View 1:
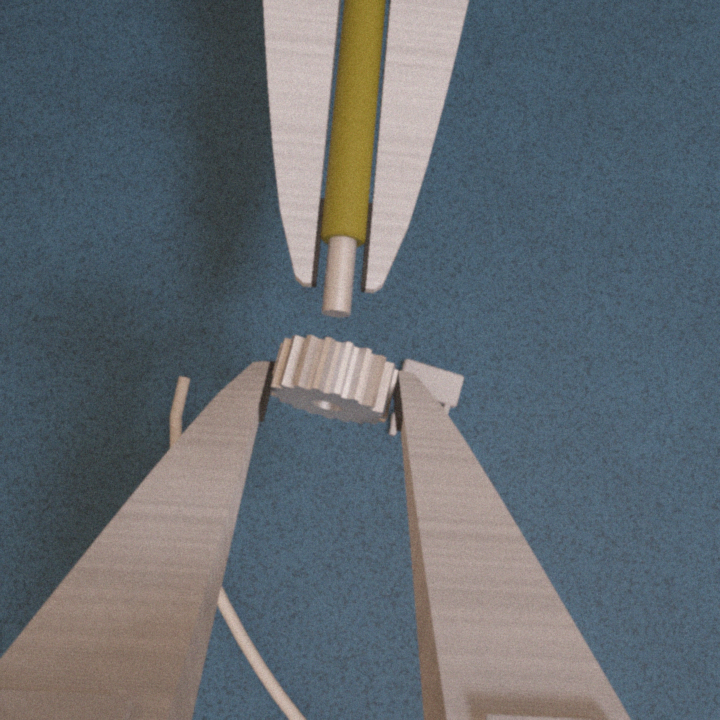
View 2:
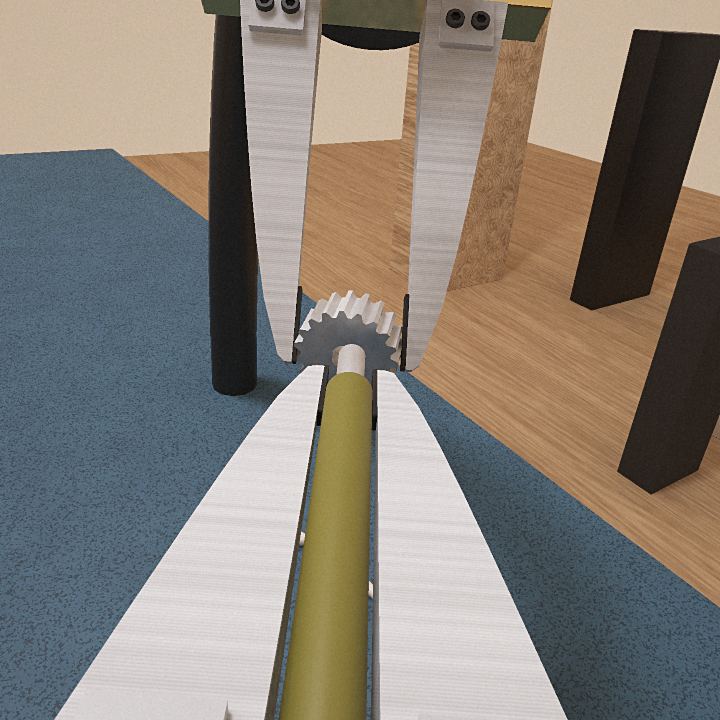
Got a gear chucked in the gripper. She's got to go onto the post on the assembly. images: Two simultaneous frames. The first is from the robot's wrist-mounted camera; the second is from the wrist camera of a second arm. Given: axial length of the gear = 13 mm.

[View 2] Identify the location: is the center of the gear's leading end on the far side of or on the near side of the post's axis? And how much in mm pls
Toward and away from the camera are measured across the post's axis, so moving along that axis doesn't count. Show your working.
View 2: leading end at (345, 358), post at (352, 356)
View 1: leading end at (339, 358), post at (336, 313)
Let g be the gap along the axis, d the offset away from view 2's camera, and s the offset to the right in view 2
s ≈ -1.9 mm
In view 2 it looks -0.8 mm out along the axis: 0.45 g - 0.89 d - 0.01 s = -0.8
In view 1 it looks 11.5 mm out along the axis: 0.97 g + 0.25 d = 11.5
Solving: g = 10.3 mm, d = 6.1 mm
Final answer: 6.1 mm to the far side

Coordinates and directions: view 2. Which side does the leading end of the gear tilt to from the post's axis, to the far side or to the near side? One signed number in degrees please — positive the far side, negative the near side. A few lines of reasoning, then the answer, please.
Leading end at (345, 358)
10 mm back along its center line: (352, 340)
If it were straight, that would be at (346, 343)
The difference has a component of 3.1 px to the near side
At about 2.96 px/mm, that's 3.1 / 2.96 = 1.0 mm
Its rear end leans asin(1.0 / 10) = 6° that way, so its leading end points to the far side
Final answer: 6

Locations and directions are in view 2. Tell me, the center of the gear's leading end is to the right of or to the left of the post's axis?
Left

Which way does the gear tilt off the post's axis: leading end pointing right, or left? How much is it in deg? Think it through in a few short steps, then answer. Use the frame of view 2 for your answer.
Leading end at (345, 358)
10 mm back along its center line: (352, 340)
If it were straight, that would be at (346, 343)
The difference has a component of 5.1 px right
At about 3.29 px/mm, that's 5.1 / 3.29 = 1.6 mm
Its rear end leans asin(1.6 / 10) = 9° that way, so its leading end points left
Final answer: 9° left
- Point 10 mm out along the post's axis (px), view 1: (332, 352)
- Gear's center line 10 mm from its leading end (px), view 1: (330, 395)
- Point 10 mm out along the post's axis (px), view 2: (353, 340)
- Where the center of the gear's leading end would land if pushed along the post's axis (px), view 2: (343, 375)
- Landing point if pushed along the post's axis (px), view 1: (343, 320)

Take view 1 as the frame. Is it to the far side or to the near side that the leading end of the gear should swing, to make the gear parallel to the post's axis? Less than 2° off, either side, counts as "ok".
Near side

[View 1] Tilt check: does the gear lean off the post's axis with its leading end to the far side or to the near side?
Far side
